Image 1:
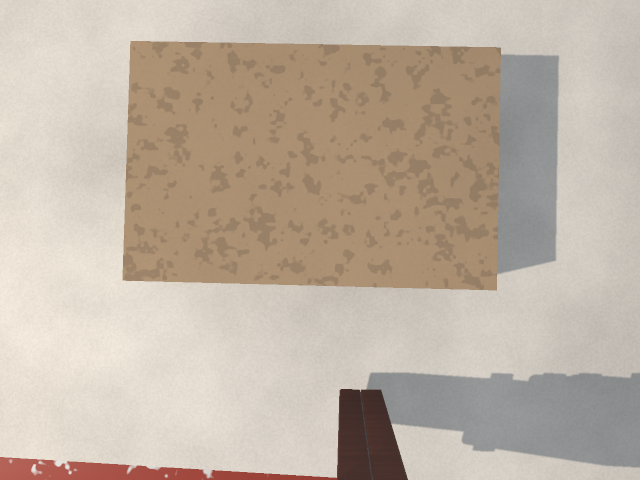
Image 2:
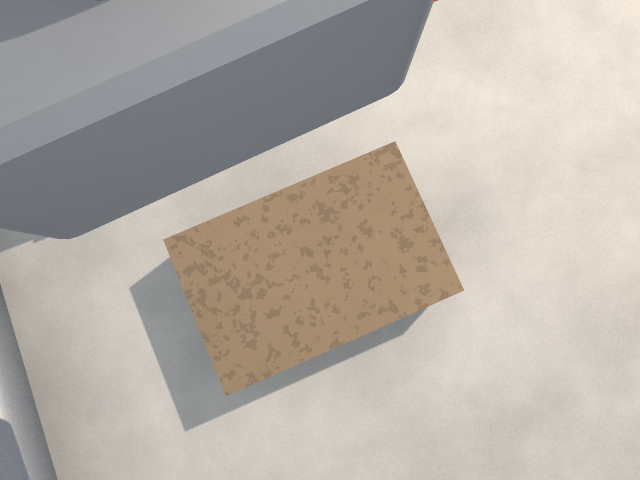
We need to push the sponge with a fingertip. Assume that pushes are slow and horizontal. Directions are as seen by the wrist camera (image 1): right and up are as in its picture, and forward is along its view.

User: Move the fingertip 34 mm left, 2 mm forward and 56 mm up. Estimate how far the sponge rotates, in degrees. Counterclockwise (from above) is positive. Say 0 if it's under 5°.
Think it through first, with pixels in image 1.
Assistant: The push goes from [360, 411] to [248, 225].
In image 1, it goes mostly up.
The center of mass is at [313, 173].
The push's line passes left of the center of mass.
Pushing up, left of the center of mass, turns it clockwise.
Answer: -21

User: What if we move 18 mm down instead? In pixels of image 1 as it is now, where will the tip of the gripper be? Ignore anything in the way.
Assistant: [360, 471]

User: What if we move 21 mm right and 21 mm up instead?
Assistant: [429, 342]

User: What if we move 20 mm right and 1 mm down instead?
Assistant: [426, 415]

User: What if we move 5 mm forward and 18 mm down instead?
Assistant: [358, 461]

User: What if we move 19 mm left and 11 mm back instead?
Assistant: [294, 426]
